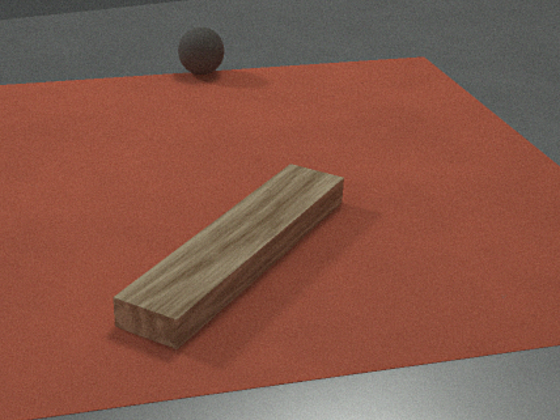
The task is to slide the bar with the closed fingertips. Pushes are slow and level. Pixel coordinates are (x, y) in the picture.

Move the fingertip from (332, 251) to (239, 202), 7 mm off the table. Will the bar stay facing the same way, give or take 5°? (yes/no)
no
